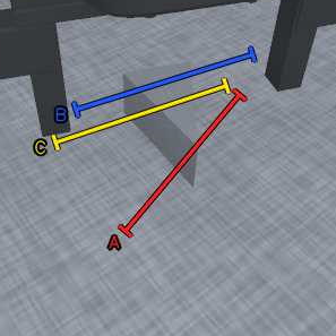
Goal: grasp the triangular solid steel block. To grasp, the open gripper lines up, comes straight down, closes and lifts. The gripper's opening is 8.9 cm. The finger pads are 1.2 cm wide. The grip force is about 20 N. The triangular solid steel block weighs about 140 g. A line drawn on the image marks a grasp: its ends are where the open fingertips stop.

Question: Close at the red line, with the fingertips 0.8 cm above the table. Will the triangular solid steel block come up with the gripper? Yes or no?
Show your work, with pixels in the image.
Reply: Open fingertips: (125, 231) and (239, 94)
Way in: clear.
The fingers overlap it by 1.5 cm from their tips.
Width at the pads: 1.8 cm
Once gripped, the pads press on it about 15° from head-on.
Weight: about 140 g
Center of mass: (168, 111), 2.3 cm horizontally from the middle of where it's gripped
The pads can hold that.
Answer: Yes
